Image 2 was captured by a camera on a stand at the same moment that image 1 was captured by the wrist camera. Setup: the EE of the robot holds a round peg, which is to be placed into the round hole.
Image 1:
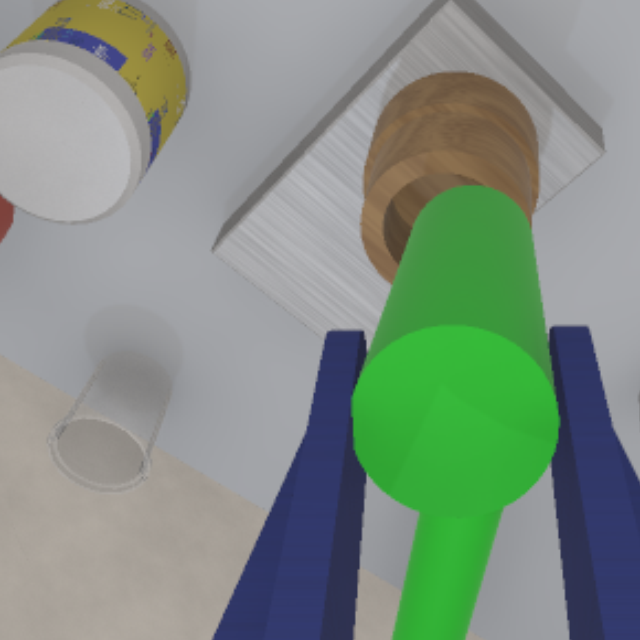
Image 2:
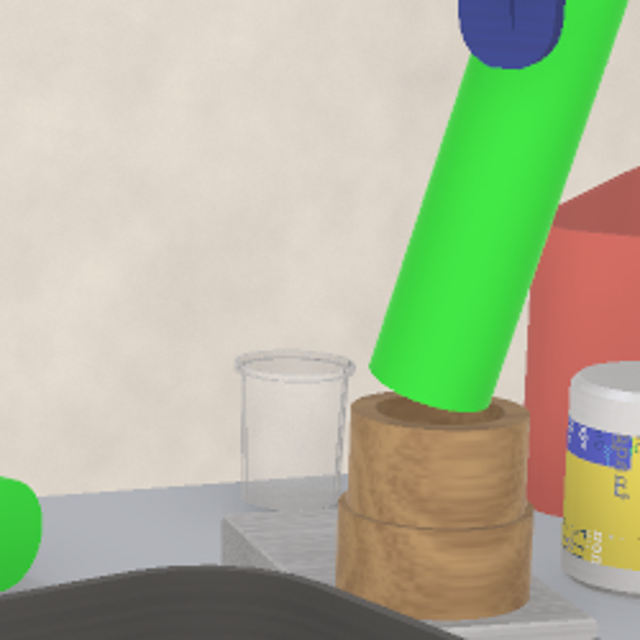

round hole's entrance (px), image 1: (445, 230)
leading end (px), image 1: (471, 246)
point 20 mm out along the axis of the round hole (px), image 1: (439, 276)
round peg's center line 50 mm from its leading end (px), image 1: (464, 311)
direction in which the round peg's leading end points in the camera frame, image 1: [0.11, -0.36, 0.92]
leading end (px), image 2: (429, 383)
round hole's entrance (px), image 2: (440, 409)
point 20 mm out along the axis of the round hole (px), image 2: (444, 320)
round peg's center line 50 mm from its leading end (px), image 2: (501, 170)
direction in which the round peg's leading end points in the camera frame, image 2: [-0.28, 0.90, 0.34]
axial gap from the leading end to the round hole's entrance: 7.0 mm
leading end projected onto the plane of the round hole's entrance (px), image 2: (428, 415)
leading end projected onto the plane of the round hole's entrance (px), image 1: (472, 231)
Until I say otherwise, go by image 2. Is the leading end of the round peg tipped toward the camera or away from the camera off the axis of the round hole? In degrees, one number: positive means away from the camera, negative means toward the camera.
+8
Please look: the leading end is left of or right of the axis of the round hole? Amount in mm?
left, 2.6 mm
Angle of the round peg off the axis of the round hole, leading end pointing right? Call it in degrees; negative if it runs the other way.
-15
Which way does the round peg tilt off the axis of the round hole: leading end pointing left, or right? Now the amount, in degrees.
left, 15°
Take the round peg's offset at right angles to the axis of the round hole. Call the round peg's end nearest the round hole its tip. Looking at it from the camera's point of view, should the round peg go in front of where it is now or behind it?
behind
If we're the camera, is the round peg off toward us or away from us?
toward us
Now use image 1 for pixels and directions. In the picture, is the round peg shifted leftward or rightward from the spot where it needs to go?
It's shifted rightward.
